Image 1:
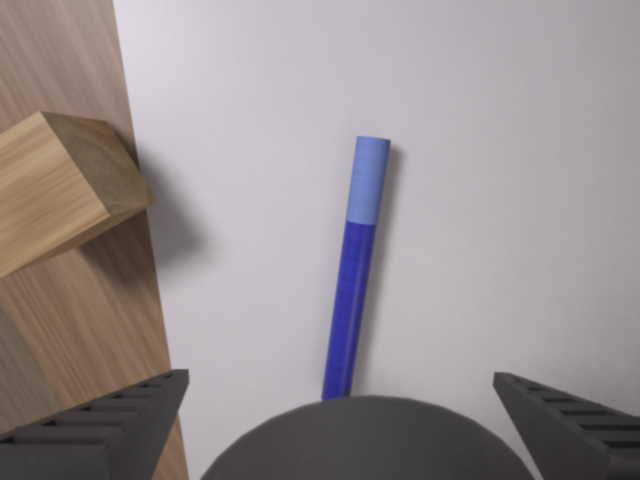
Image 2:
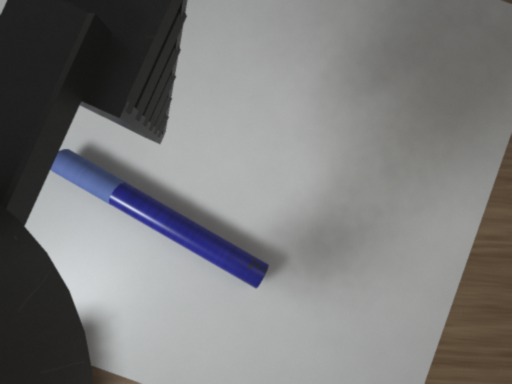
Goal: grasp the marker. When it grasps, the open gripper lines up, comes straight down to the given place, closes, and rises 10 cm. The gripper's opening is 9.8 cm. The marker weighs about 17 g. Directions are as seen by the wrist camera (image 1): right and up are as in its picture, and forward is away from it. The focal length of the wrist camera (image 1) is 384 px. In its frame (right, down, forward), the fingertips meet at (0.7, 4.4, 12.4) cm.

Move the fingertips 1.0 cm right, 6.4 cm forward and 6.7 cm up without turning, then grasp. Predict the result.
It's held firmly, and lifts cleanly.
